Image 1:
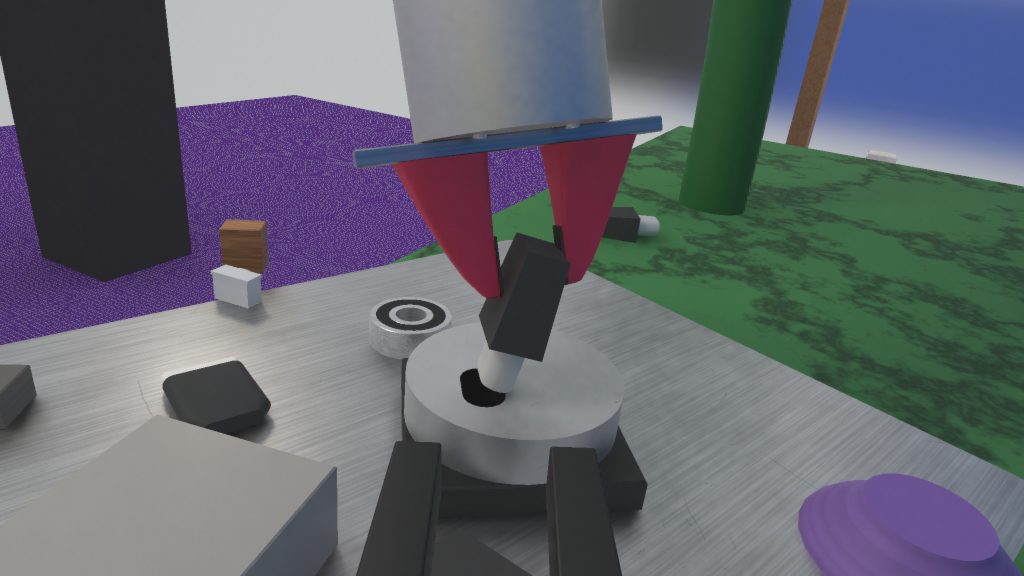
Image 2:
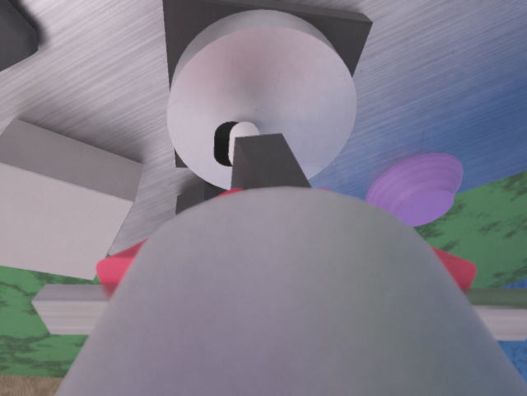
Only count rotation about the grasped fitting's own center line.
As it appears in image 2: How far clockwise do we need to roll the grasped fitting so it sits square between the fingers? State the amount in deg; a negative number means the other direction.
-10
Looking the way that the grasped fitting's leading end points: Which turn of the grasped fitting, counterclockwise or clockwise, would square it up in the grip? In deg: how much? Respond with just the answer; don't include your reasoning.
10° counterclockwise
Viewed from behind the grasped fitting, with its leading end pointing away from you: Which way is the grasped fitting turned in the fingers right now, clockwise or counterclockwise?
Clockwise
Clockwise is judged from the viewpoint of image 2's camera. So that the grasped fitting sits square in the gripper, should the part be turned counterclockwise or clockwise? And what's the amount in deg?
10° counterclockwise
